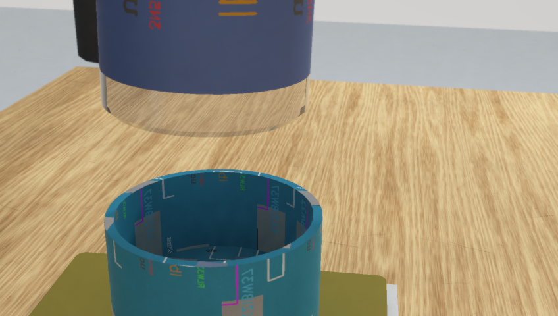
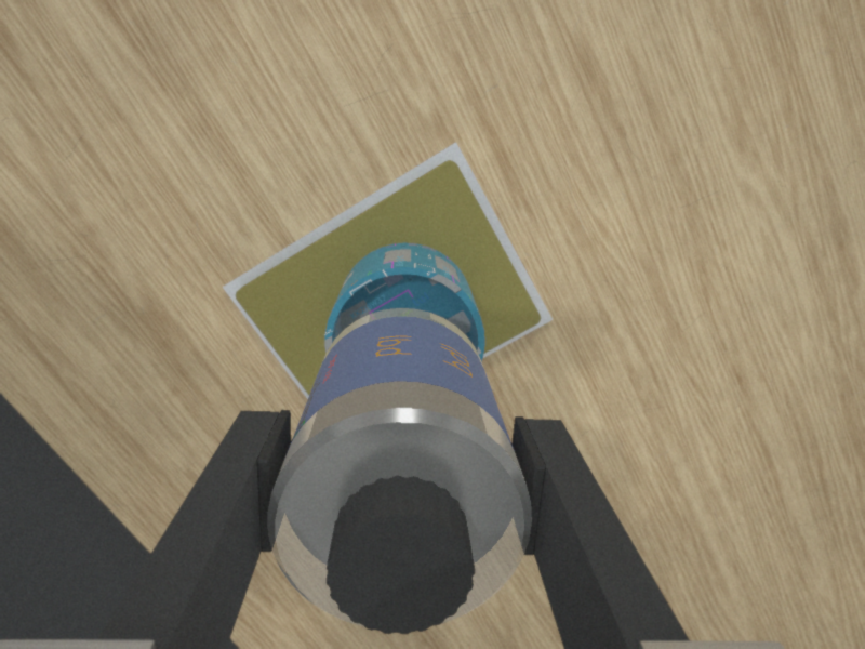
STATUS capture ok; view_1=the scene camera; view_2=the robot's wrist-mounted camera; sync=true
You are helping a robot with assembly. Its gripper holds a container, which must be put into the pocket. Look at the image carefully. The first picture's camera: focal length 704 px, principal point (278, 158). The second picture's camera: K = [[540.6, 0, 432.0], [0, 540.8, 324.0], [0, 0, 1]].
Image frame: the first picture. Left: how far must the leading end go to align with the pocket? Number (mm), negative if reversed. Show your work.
Leading end at (206, 106), pocket at (214, 211)
Gap along the axis ≈ 32.5 mm
Pushed straight in, it lands at (209, 212)
Its miss has a component of 5.8 px left
Scale that way ≈ 3.43 px/mm
Offset = 5.8 / 3.43 = 1.7 mm
Answer: -1.7

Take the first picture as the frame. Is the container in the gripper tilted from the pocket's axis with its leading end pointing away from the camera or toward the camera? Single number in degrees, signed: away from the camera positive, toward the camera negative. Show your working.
Leading end at (206, 106)
20 mm back along its center line: (206, 33)
If it were straight, that would be at (204, 33)
The difference has a component of 0.3 px away from the camera
At about 0.8 px/mm, that's 0.3 / 0.8 = 0.4 mm
Its tail end leans asin(0.4 / 20) = 1° that way, so its leading end points toward the camera
Answer: -1
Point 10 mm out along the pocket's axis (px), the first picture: (214, 179)
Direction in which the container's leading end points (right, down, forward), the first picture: [-0.04, 0.93, 0.36]
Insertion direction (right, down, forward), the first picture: [-0.01, 0.93, 0.38]
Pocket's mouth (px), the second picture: (405, 345)
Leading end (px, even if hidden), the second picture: (402, 385)
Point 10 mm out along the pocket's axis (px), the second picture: (405, 354)
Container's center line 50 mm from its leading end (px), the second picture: (401, 466)
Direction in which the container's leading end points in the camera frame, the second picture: [-0.05, -0.30, 0.95]
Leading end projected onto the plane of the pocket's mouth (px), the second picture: (403, 349)
